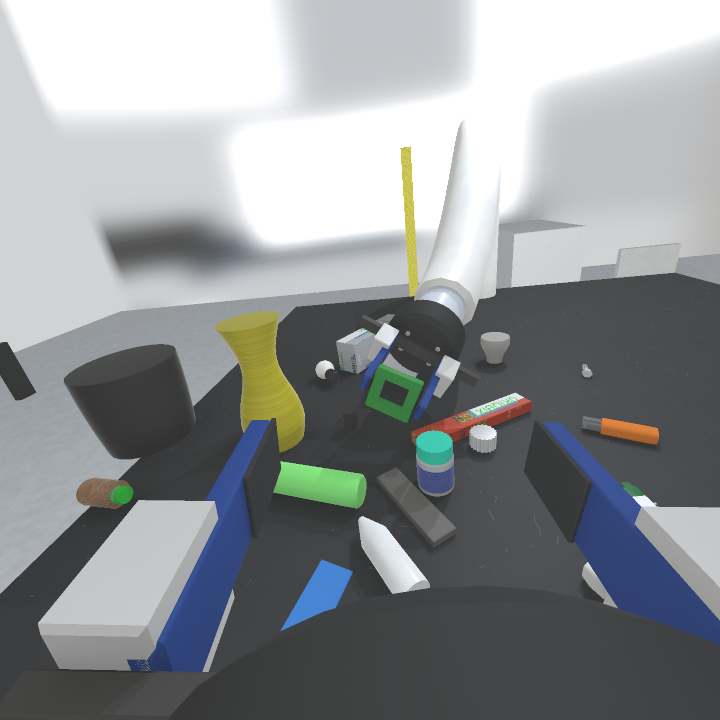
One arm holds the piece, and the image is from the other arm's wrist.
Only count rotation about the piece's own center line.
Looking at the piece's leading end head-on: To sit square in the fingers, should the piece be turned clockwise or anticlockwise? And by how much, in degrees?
7° clockwise
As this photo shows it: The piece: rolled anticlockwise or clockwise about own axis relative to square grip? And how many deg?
7° anticlockwise
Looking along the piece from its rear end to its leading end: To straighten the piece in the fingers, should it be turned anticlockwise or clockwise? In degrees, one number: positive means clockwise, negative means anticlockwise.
-7
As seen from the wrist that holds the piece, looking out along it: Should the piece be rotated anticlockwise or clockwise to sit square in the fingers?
anticlockwise
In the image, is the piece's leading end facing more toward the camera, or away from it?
toward
